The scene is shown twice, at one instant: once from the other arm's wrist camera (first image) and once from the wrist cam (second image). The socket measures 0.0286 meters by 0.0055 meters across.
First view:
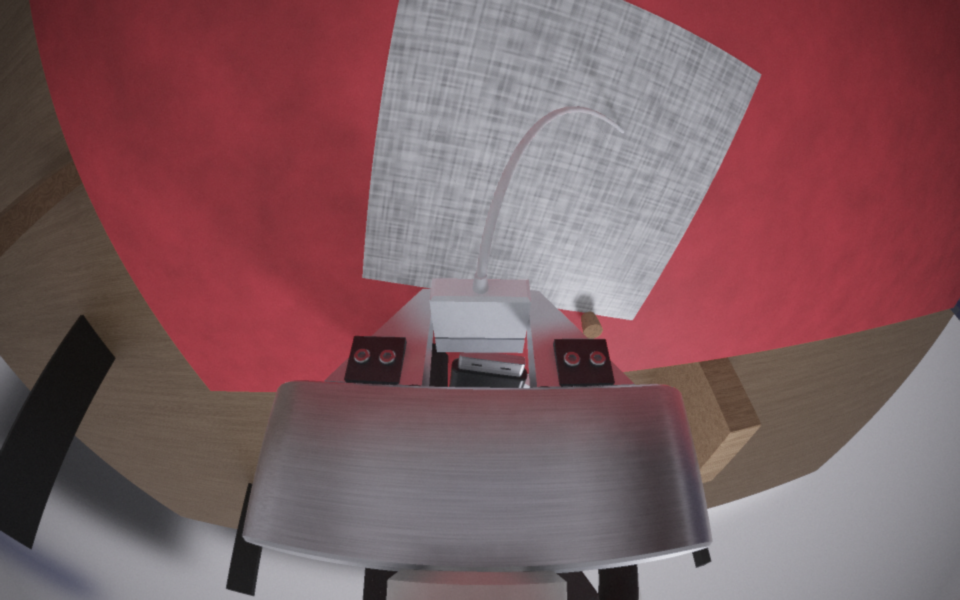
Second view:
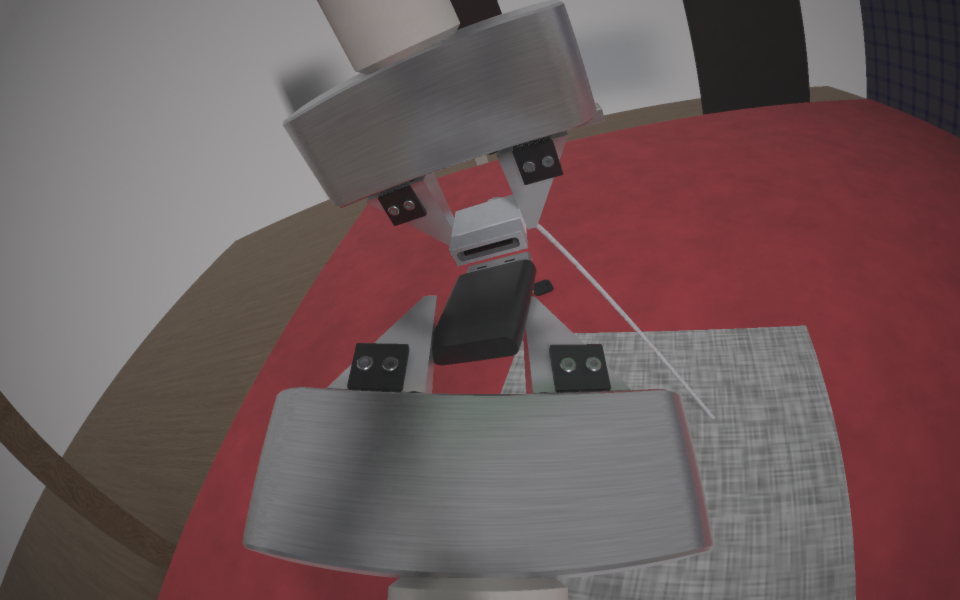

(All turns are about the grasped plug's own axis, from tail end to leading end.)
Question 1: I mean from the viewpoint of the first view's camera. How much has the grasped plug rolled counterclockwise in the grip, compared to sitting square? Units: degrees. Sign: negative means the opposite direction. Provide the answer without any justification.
-25
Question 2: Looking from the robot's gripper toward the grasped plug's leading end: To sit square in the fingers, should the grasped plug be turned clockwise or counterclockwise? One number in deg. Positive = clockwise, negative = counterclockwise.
25
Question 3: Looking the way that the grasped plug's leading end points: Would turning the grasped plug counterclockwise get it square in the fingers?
no
